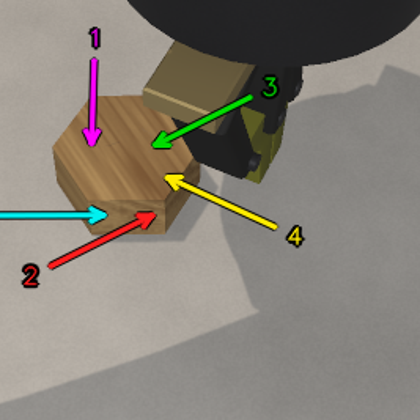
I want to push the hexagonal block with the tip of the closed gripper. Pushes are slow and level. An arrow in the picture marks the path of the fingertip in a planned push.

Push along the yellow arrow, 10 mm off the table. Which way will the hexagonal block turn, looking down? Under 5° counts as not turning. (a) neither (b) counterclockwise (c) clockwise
a
